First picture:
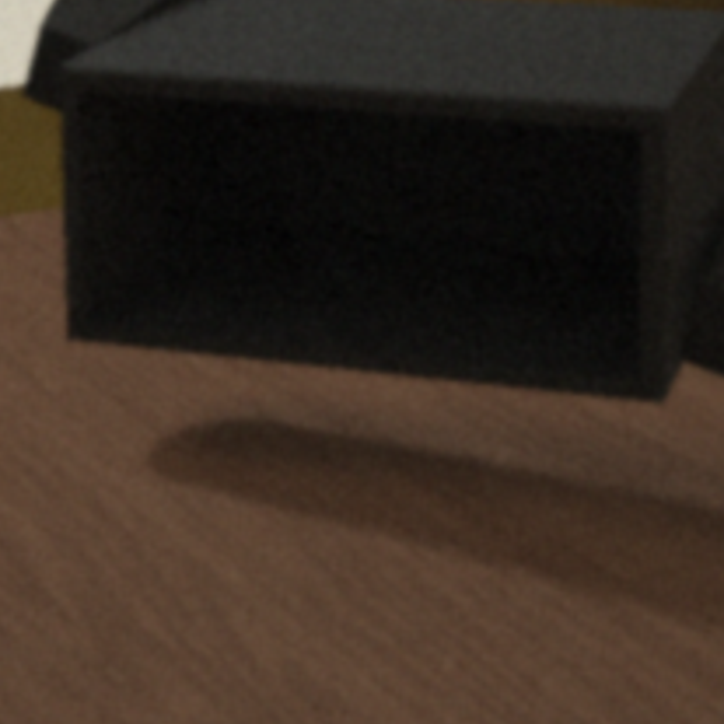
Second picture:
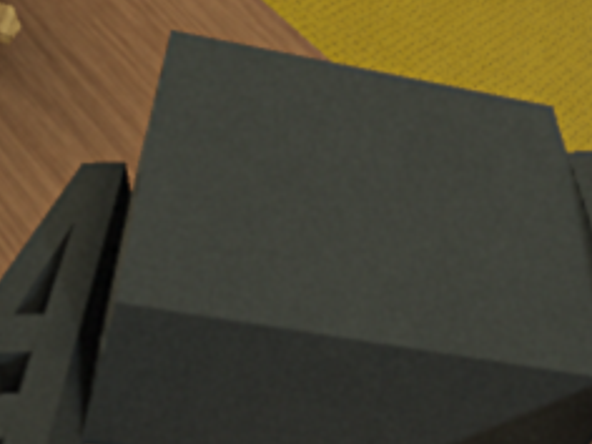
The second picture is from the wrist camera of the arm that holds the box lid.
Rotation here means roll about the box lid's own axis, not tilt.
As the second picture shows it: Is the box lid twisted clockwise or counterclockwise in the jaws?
clockwise
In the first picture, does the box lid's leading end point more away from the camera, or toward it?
toward
